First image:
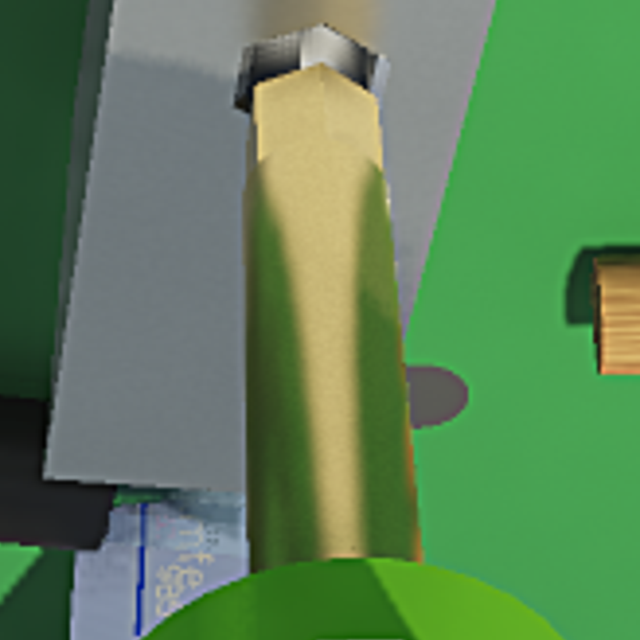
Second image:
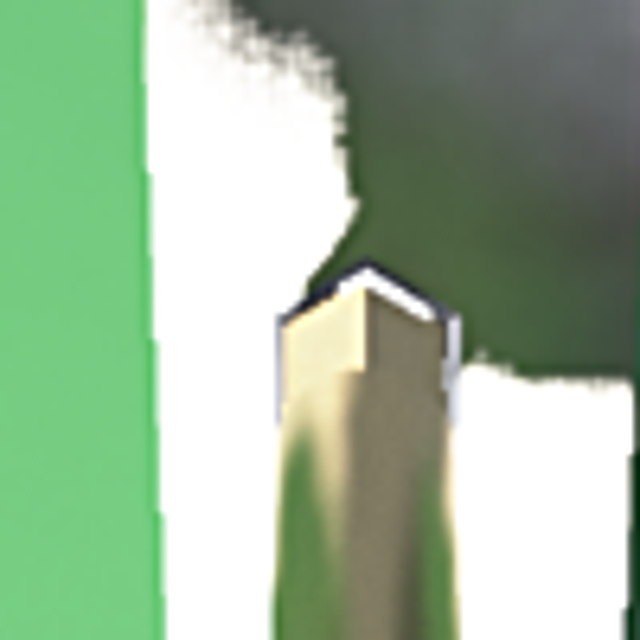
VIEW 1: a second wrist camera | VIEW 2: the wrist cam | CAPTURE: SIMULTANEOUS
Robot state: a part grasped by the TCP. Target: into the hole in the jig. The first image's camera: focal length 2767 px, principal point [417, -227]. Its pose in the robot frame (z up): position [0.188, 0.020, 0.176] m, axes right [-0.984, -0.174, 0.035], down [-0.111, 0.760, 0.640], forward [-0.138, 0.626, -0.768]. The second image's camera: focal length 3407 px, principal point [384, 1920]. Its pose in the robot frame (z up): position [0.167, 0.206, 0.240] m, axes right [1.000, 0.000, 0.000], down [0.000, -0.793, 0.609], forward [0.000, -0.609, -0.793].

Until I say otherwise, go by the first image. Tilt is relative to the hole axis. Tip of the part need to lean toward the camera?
Yes
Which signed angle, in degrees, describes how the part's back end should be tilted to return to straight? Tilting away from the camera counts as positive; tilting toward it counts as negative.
+13.2°
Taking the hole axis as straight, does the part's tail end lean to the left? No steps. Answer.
No
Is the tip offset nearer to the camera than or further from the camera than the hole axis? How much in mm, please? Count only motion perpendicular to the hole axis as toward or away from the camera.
Further, 1.0 mm
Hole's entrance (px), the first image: [311, 83]
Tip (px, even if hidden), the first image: [311, 116]
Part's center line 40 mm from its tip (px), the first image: [332, 508]
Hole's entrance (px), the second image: [366, 375]
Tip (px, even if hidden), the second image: [364, 366]
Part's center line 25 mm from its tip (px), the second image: [367, 613]
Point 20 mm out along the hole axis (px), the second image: [364, 475]
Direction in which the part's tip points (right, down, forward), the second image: [-0.01, -0.77, 0.63]
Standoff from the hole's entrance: 2.2 mm
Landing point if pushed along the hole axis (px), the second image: [364, 356]
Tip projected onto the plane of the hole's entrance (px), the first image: [310, 93]
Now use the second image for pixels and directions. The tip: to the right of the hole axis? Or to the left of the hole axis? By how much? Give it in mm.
Left, 0.1 mm
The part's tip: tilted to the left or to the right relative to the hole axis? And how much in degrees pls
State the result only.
Left, 0.5°
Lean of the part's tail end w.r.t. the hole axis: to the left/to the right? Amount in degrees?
Right, 0.5°
